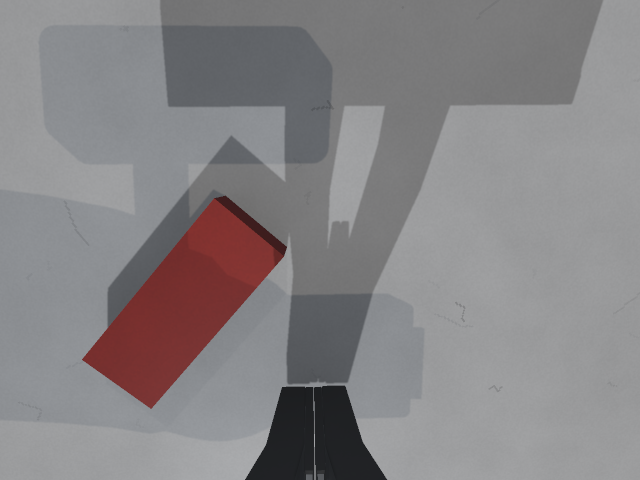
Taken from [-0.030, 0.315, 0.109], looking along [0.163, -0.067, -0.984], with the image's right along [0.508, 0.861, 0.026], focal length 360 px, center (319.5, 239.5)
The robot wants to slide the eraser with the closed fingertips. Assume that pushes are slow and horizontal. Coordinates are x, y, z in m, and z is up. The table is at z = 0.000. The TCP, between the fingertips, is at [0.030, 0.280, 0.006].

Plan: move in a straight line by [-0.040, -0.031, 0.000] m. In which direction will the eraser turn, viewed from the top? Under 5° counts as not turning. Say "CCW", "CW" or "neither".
CW
